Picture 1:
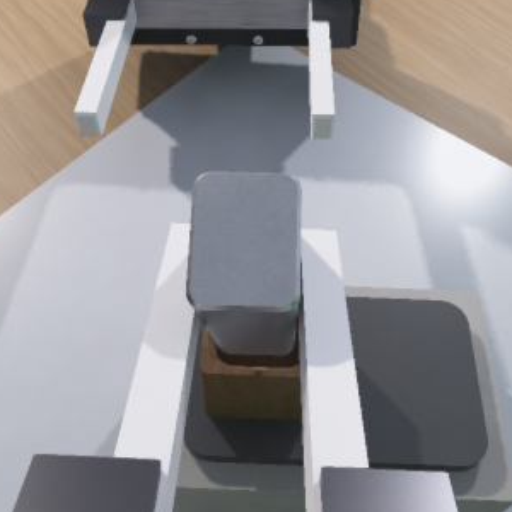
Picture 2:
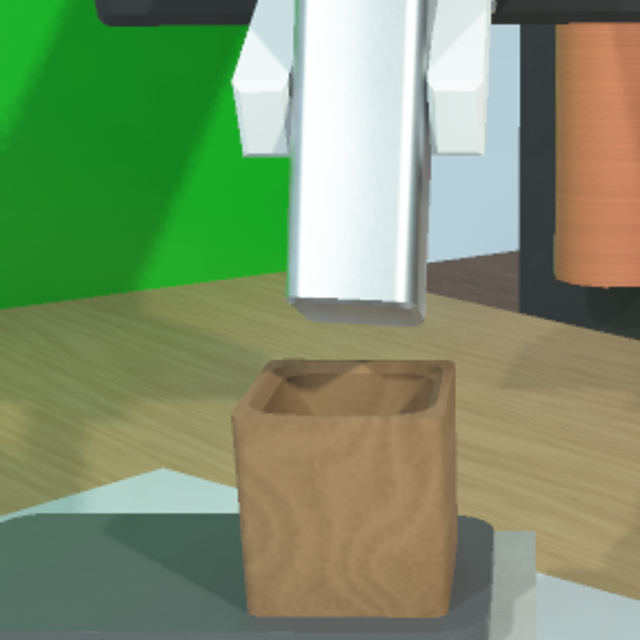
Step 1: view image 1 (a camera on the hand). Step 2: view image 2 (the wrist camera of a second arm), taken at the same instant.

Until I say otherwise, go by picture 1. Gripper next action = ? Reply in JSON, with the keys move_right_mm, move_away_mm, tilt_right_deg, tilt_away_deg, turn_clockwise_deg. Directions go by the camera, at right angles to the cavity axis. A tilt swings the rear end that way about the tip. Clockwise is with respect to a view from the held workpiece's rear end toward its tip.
{"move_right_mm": 1.3, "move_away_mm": 3.9, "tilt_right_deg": 2, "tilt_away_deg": 18, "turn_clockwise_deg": 0}
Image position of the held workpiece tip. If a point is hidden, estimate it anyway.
(257, 306)
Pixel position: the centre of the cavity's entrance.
(261, 312)
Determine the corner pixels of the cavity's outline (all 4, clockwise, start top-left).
(220, 264), (306, 267), (307, 366), (212, 362)
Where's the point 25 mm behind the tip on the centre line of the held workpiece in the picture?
(253, 286)
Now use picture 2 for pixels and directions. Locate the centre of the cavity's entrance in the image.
(350, 386)
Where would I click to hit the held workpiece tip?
(357, 315)
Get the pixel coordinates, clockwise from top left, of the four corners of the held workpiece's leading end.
(288, 301), (410, 307), (420, 327), (310, 322)
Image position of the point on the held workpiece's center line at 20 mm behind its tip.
(362, 189)
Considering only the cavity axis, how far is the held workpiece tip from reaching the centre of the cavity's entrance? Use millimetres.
10.8 mm
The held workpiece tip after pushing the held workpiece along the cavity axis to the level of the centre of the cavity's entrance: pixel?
(360, 380)
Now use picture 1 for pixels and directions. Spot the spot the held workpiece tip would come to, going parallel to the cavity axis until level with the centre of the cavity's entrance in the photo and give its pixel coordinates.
(256, 324)
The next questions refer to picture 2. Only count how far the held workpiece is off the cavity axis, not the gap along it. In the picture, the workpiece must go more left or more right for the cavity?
More left
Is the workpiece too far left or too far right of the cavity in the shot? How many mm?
Right, 1.8 mm
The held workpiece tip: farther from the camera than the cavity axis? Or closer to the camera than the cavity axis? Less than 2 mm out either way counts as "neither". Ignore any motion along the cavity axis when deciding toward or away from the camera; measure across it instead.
Farther
